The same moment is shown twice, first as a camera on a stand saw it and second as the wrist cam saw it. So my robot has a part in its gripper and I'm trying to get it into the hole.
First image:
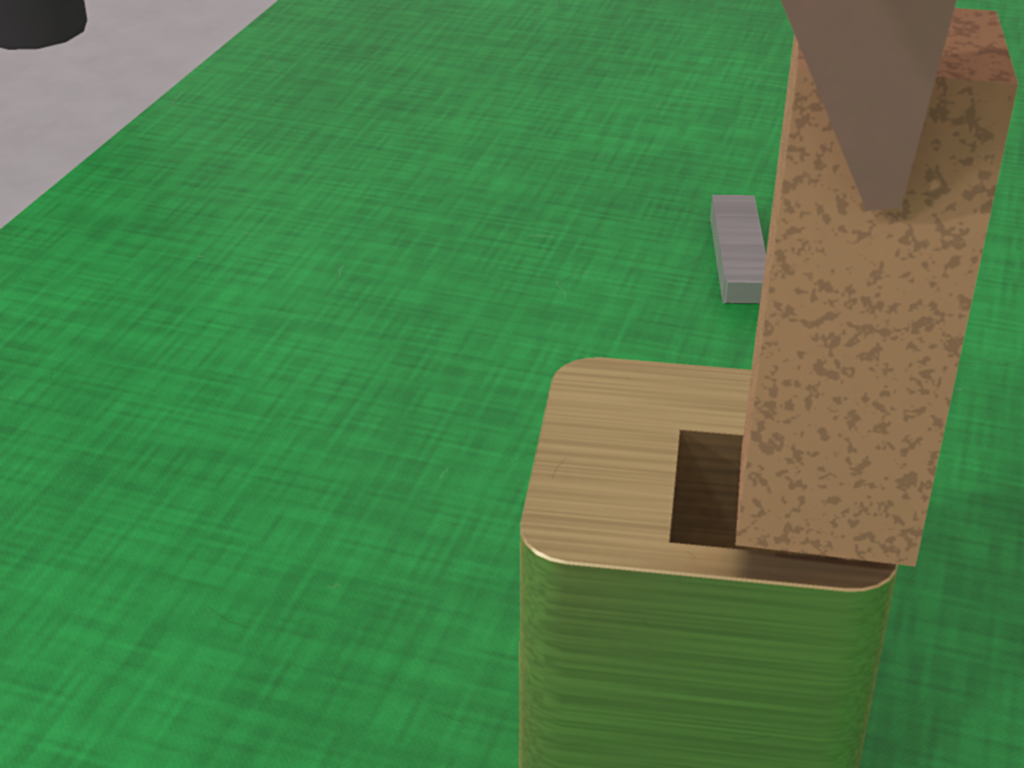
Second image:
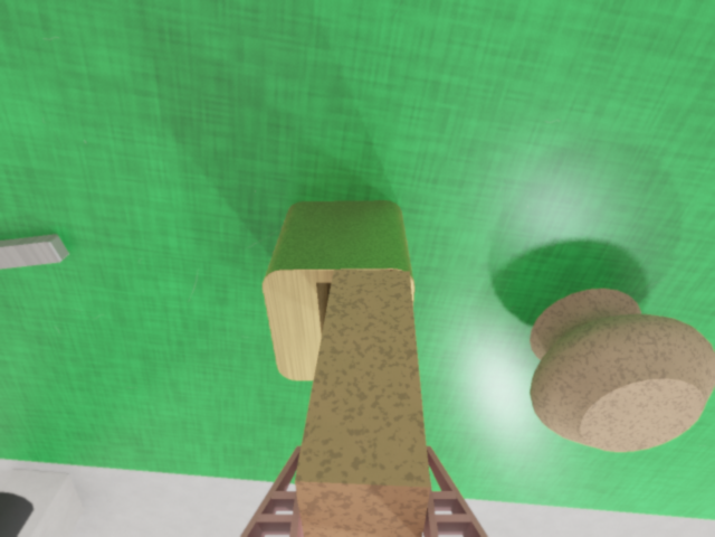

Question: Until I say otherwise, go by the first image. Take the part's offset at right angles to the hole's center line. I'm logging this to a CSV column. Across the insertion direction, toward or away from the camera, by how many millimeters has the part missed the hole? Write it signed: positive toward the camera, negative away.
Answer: 5
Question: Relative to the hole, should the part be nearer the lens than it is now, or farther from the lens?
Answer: Farther
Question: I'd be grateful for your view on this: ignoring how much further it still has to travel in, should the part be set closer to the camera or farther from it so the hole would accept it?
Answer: farther
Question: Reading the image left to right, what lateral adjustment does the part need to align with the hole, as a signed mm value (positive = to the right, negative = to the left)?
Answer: -10 mm
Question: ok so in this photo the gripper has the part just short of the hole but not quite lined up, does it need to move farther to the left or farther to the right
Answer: farther to the left
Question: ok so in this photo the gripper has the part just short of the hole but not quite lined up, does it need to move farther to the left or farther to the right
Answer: farther to the left
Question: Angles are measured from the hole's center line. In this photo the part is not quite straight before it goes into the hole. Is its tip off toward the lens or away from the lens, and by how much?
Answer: Toward the lens, 2°
